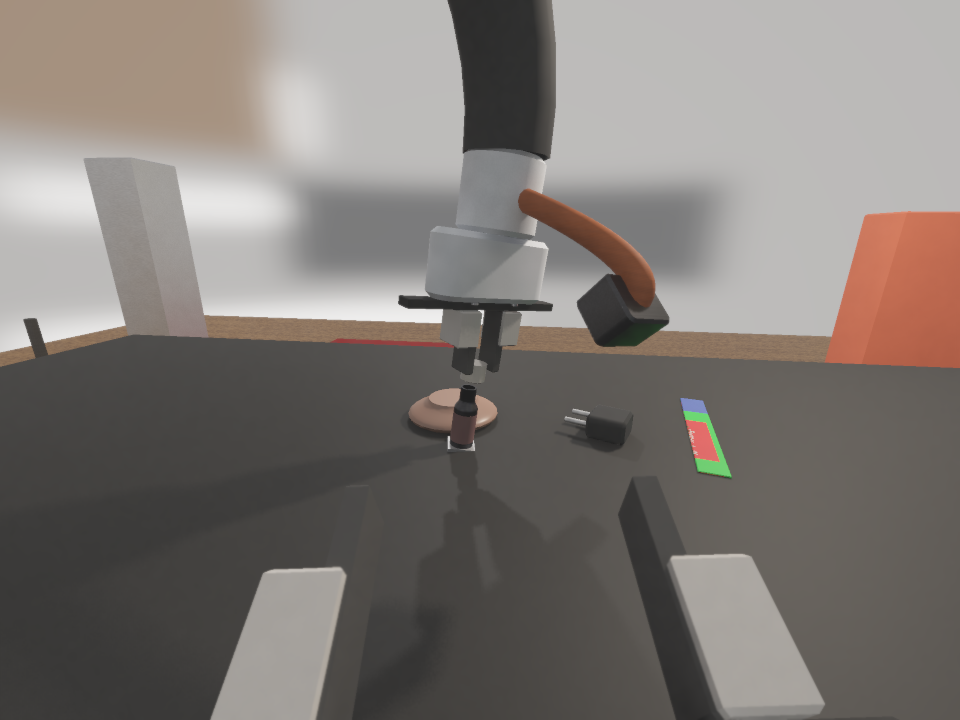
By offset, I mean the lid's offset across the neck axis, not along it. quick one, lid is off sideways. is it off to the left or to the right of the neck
to the right
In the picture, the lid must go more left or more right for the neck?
More left
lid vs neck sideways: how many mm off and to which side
1.6 mm, right
